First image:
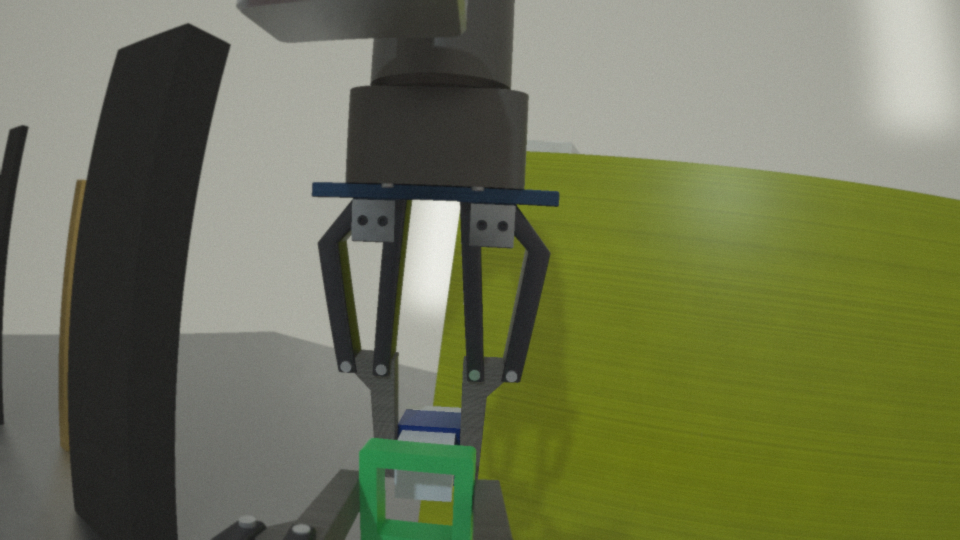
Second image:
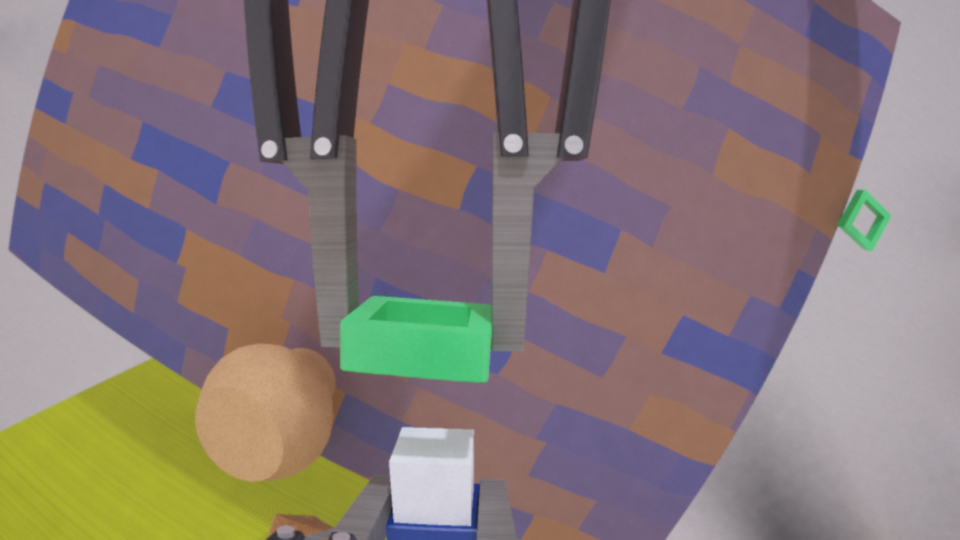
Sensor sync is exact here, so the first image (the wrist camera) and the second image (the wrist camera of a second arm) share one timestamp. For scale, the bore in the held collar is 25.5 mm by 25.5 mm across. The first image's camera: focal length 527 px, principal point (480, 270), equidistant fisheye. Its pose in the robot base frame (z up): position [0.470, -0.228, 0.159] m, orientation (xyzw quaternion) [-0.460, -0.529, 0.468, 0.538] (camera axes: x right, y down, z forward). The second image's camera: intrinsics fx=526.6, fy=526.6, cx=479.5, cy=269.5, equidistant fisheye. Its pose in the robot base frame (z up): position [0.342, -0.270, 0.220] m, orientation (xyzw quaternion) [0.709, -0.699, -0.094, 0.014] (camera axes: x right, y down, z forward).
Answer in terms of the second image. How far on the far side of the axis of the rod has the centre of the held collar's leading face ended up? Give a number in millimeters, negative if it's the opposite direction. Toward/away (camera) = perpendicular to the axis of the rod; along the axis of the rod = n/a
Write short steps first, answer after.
The second image: leading end at (421, 356), rod at (434, 445)
The first image: leading end at (420, 491), rod at (423, 474)
Let g be the gap along the axis, d the offset away from the second image's camera, and s the offset to the right in the second image
s ≈ -2.9 mm
In the second image it looks 25.0 mm out along the axis: 0.89 g + 0.46 d = 25.0
In the first image it looks 6.2 mm out along the axis: 0.38 g + 0.87 d + 0.32 s = 6.2
Solving: g = 30.8 mm, d = -5.3 mm
Answer: -5.3
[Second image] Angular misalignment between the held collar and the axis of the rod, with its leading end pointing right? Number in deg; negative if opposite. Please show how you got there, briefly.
Leading end at (421, 356)
10 mm back along its center line: (423, 321)
If it were straight, that would be at (421, 321)
The difference has a component of 2.3 px right
At about 3.61 px/mm, that's 2.3 / 3.61 = 0.6 mm
Its back end leans asin(0.6 / 10) = 3° that way, so its leading end points left
Answer: -3
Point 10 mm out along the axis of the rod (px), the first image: (420, 483)
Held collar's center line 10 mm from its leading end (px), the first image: (415, 503)
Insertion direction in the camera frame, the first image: [0.00, 0.02, 1.00]
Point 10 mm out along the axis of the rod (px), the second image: (433, 416)
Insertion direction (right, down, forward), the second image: [-0.01, 0.99, 0.15]
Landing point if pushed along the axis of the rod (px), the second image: (424, 453)
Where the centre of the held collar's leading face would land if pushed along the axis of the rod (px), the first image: (428, 461)
